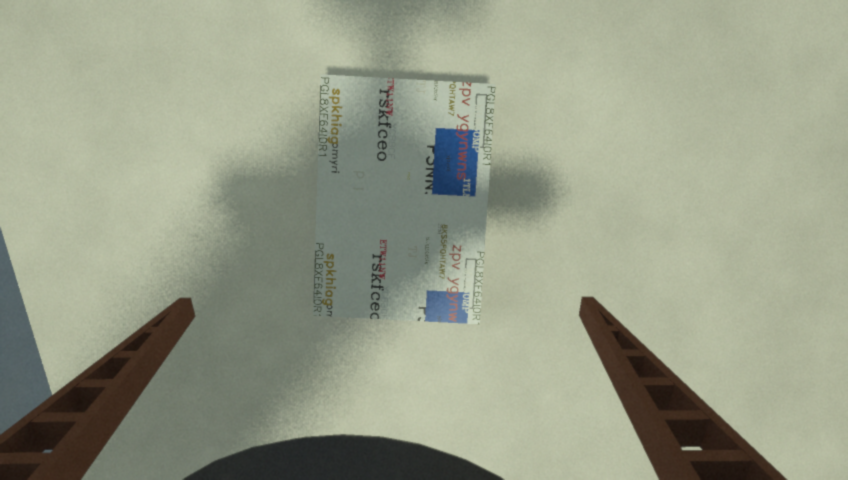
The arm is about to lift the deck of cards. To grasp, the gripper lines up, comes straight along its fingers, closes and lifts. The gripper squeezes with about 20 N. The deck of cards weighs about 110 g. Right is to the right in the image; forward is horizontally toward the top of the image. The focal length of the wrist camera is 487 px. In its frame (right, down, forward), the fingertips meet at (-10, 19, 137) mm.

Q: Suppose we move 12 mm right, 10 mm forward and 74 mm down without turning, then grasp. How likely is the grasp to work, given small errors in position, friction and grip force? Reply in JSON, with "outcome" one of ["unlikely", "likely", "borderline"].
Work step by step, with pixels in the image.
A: Open fingertips: (300, 243) and (553, 243)
Their height above the table: 10 mm
Way in: clear.
The fingers overlap it by 12 mm from their tips.
Width at the pads: 69 mm
Once gripped, the pads press on it head-on.
Weight: about 110 g
Center of mass: (403, 202)
The pads can hold that.
Answer: {"outcome": "likely"}

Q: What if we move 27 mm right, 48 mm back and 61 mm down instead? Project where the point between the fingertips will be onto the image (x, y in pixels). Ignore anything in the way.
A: (462, 384)

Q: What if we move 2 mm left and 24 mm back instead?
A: (380, 388)
